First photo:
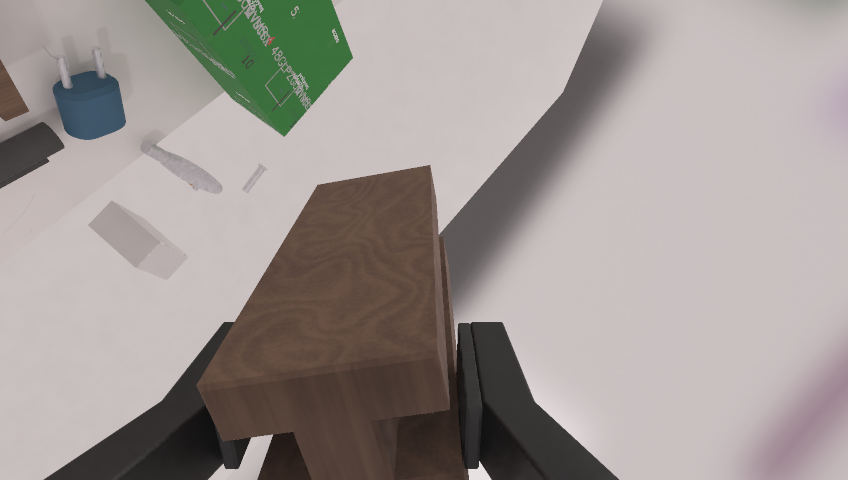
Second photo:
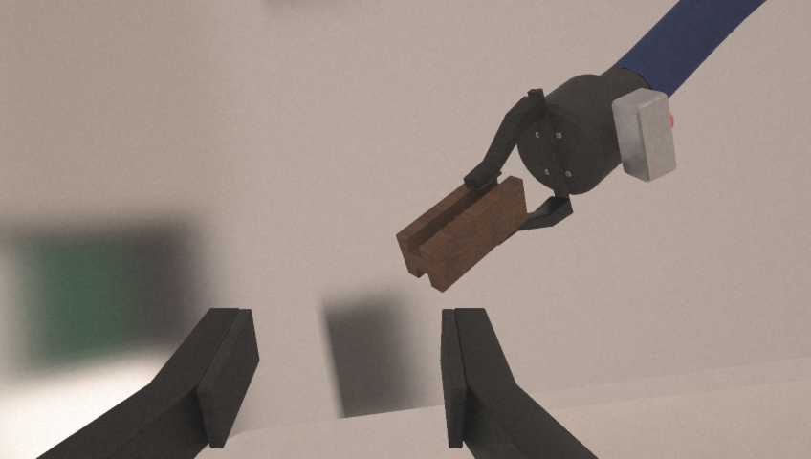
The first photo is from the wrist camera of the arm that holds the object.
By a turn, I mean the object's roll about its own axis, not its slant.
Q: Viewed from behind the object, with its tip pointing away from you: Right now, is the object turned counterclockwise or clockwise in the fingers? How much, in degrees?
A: counterclockwise, 10 degrees

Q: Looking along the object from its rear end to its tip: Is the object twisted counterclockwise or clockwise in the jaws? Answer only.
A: counterclockwise
